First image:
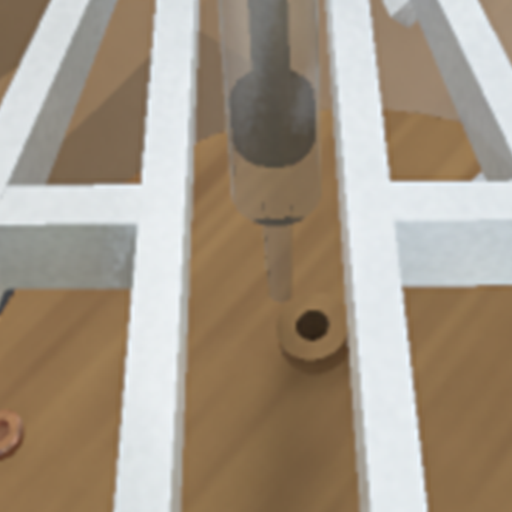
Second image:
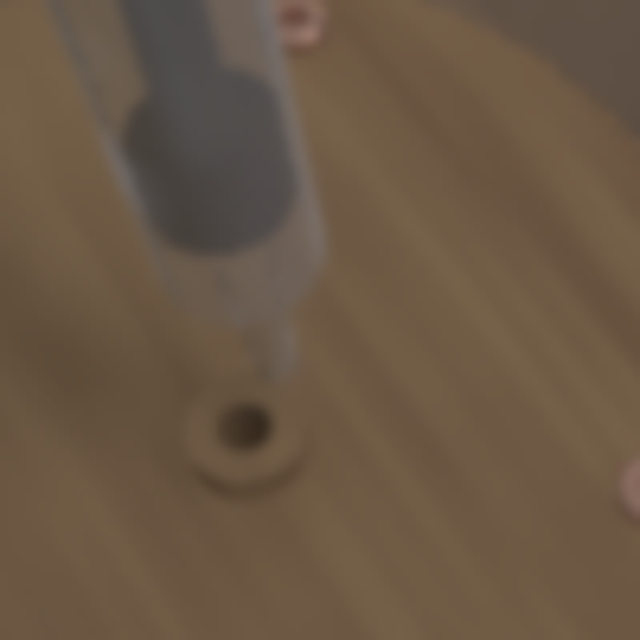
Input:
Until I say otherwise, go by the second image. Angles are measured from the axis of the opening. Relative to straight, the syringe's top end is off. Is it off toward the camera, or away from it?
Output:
toward
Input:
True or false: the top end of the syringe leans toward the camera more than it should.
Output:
True
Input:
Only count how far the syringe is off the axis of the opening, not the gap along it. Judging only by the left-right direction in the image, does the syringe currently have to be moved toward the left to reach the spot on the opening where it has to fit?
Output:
Yes
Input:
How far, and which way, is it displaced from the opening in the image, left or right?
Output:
3.5 mm right
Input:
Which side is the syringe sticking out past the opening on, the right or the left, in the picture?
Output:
right
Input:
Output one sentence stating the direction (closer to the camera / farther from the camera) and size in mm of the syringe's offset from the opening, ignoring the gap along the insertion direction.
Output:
The syringe is 1.9 mm farther from the camera.
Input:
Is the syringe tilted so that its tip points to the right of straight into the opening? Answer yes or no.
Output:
yes
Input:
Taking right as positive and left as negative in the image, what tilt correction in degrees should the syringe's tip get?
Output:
-2°
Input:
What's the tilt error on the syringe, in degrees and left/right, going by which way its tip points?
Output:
2° right
